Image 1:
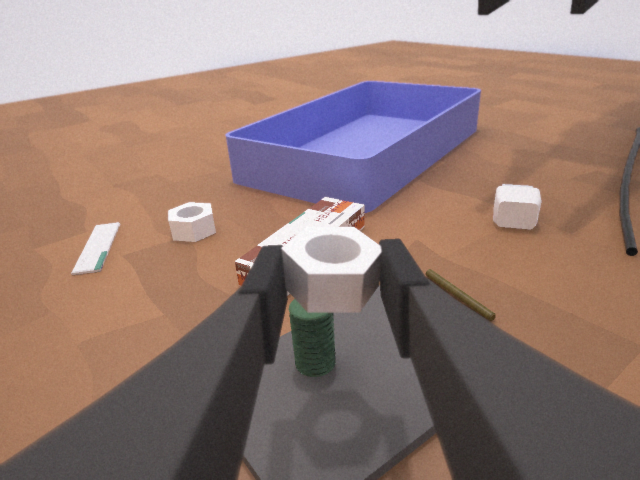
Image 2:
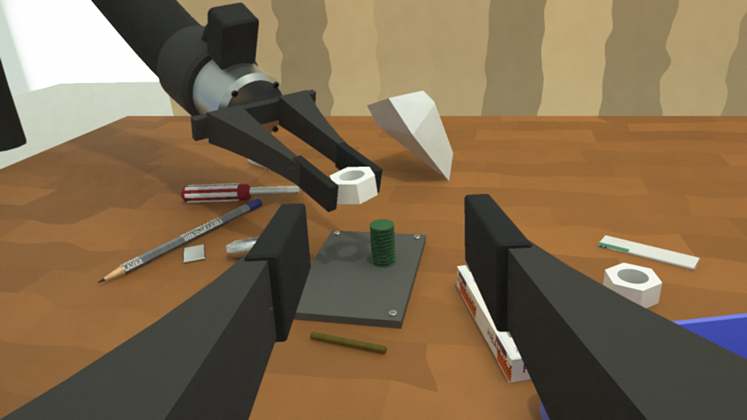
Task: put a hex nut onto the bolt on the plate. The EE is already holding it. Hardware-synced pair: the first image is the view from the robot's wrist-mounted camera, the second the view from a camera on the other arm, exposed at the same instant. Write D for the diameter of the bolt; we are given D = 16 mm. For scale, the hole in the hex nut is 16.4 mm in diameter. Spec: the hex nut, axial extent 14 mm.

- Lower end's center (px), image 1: (331, 286)
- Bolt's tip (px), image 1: (310, 305)
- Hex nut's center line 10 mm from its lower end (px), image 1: (332, 258)
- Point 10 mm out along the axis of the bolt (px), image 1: (308, 281)
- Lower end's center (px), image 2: (355, 195)
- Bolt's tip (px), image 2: (381, 223)
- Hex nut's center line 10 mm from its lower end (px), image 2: (352, 180)
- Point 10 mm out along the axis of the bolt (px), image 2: (380, 209)
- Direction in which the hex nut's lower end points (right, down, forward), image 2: [0.14, 0.88, 0.44]
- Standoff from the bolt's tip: 18 mm
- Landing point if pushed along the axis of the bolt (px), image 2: (357, 220)
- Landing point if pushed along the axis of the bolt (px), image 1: (333, 331)
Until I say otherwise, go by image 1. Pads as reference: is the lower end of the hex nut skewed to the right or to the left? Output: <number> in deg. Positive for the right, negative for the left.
-4.9
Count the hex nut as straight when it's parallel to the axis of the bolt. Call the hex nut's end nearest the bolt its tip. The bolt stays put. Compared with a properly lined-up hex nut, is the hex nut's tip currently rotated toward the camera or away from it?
The tip is rotated 1.7° away from the camera.
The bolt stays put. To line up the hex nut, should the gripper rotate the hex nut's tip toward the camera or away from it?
Rotate the tip 1.7° toward the camera.
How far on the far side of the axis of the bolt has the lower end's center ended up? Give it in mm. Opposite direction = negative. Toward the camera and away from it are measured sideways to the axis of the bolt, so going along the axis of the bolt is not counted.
-15
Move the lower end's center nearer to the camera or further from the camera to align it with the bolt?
Further
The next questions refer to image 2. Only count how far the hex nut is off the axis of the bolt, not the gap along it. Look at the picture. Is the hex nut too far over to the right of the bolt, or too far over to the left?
left
